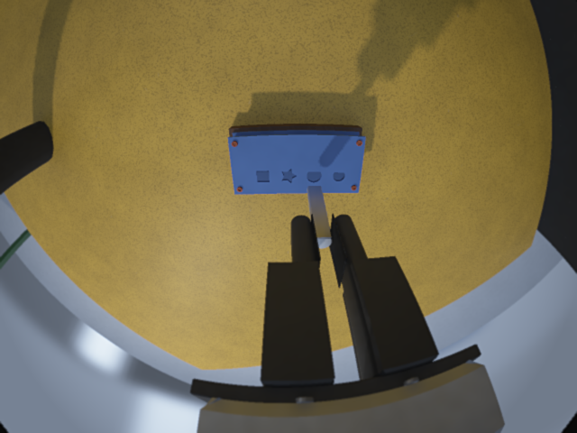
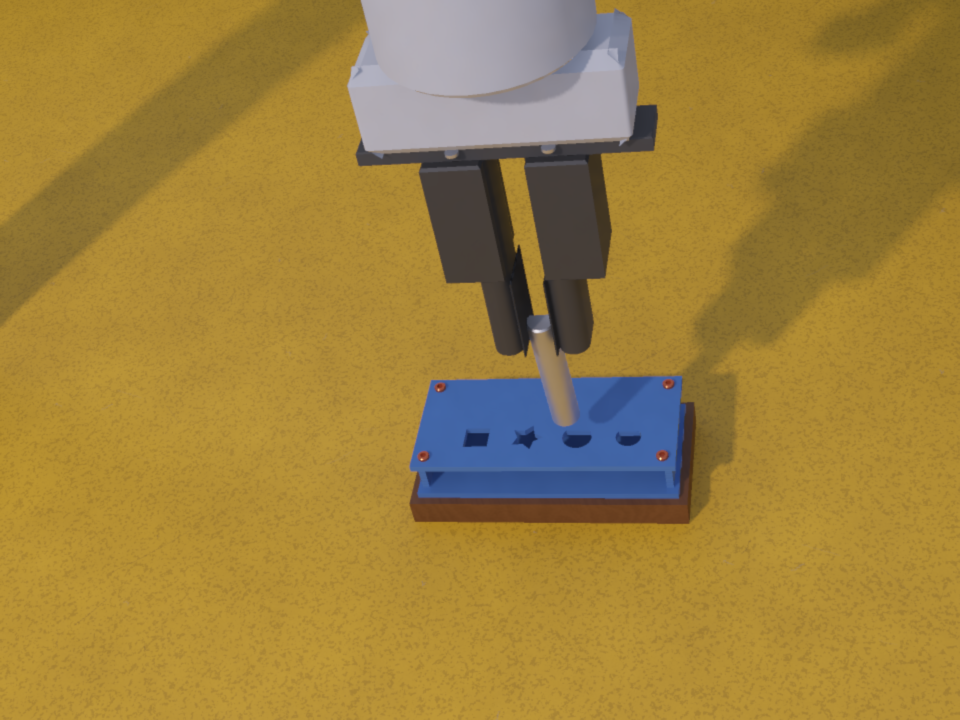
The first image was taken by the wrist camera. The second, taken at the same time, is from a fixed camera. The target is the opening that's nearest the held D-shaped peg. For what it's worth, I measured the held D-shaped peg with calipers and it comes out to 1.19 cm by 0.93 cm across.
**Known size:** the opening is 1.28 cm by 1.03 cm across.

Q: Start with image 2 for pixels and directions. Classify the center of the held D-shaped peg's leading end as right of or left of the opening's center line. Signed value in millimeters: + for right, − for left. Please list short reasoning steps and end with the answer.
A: Tip at (566, 416), opening at (576, 436)
Gap along the axis ≈ 17.3 mm
Pushed straight in, it lands at (571, 444)
Its miss has a component of 6.4 px left
Scale that way ≈ 2.34 px/mm
Offset = 6.4 / 2.34 = 2.7 mm
Final answer: -2.7

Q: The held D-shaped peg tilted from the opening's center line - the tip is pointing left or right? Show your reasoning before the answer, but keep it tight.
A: Tip at (566, 416)
50 mm back along its center line: (544, 336)
If it were straight, that would be at (549, 328)
The difference has a component of 6.0 px left
At about 2.54 px/mm, that's 6.0 / 2.54 = 2.4 mm
Its tail end leans asin(2.4 / 50) = 3° that way, so its tip points right
Final answer: right

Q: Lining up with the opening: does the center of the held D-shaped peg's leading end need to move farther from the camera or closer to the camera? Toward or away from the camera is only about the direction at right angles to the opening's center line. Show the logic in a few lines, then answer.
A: Image 2: tip at (566, 416), opening at (576, 436)
Image 1: tip at (314, 189), opening at (314, 175)
Let g be the gap along the axis, d the offset away from image 2's camera, and s the offset to the right in image 2
s ≈ -2.7 mm
In image 2 it looks 9.3 mm out along the axis: 0.69 g + 0.72 d = 9.3
In image 1 it looks 10.3 mm out along the axis: 0.41 g - 0.91 d + 0.06 s = 10.3
Solving: g = 17.3 mm, d = -3.7 mm
Final answer: farther

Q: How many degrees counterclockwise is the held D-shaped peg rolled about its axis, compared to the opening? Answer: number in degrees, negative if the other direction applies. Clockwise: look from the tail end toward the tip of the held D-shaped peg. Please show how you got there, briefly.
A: Across its tip, its midline runs from (554, 416) to (578, 415)
Matched to the opening, that would run from (554, 416) to (578, 415)
So it's rolled about 0°
Final answer: 0

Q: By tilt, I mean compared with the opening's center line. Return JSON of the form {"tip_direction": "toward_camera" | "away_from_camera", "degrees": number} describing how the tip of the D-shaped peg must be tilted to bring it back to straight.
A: {"tip_direction": "toward_camera", "degrees": 4}
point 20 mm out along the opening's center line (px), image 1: (317, 185)
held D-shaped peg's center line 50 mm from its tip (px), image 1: (321, 231)
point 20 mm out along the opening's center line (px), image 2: (570, 404)
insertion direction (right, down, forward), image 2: [0.18, 0.72, 0.67]
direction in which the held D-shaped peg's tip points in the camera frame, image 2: [0.21, 0.66, 0.72]
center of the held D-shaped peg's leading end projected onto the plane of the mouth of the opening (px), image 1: (311, 180)
